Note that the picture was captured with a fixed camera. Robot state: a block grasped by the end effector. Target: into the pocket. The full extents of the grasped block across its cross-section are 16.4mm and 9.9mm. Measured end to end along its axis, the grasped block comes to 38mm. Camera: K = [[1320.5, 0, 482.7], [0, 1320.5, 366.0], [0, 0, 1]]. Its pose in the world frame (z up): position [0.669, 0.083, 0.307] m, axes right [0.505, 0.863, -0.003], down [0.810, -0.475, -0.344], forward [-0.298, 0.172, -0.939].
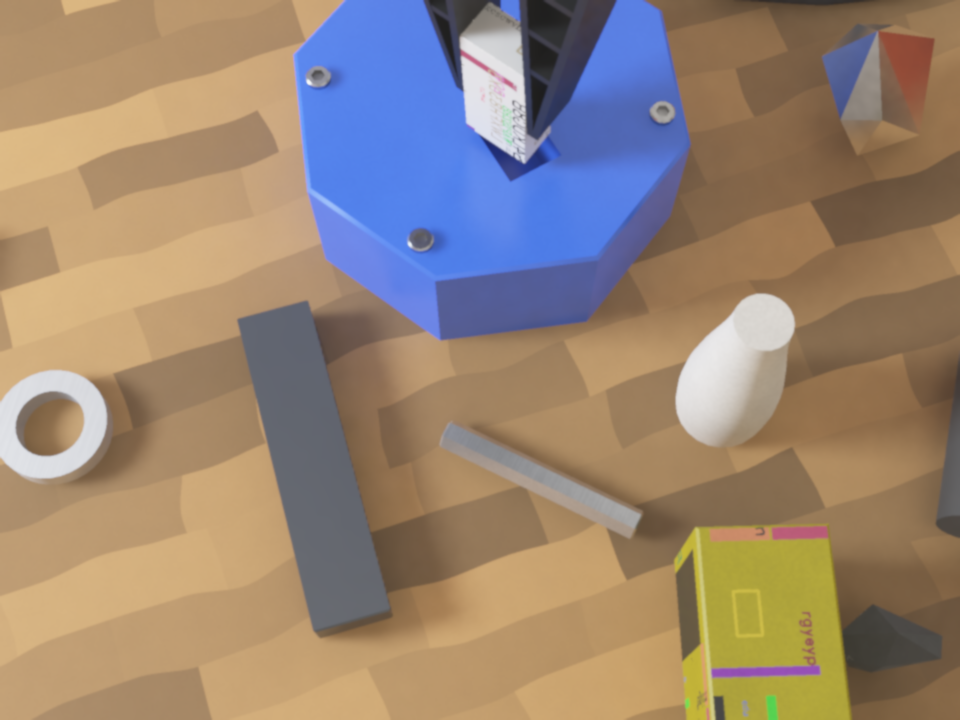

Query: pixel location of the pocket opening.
[513, 135]
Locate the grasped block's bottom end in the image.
[508, 129]
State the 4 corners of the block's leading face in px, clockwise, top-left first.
[492, 94], [550, 132], [524, 164], [466, 125]
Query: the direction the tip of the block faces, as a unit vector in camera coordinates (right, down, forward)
[0.03, 0.31, 0.95]
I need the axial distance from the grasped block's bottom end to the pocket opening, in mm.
3.9
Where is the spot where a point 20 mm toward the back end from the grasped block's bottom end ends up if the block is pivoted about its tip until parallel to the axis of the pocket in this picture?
[509, 81]
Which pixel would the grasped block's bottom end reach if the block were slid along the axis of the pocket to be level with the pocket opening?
[508, 137]
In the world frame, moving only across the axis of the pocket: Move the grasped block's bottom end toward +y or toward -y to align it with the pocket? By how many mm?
1.4 mm +y
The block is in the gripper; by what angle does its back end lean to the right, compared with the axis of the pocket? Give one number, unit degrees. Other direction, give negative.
-1
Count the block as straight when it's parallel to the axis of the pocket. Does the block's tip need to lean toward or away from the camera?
It needs to lean toward the camera.
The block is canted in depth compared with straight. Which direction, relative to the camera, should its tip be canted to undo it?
Toward the camera
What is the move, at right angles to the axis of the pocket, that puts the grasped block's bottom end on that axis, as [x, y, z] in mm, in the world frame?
[0.1, 1.4, 0.0]
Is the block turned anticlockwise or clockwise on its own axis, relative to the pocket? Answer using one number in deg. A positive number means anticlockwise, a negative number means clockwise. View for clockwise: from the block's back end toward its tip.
23
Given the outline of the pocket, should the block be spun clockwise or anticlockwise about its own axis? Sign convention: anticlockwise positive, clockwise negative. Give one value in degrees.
-23
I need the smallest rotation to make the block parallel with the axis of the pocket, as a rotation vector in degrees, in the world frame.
[-2, -1, 0]
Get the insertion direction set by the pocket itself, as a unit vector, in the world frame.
[0.00, 0.00, -1.00]
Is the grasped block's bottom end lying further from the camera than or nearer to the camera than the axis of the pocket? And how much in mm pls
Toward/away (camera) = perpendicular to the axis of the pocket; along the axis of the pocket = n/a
0.7 mm nearer
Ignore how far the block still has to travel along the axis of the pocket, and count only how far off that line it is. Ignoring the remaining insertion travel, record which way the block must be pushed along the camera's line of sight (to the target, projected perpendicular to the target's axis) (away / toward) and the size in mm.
Away, 0.7 mm
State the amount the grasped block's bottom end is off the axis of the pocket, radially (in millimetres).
1.4
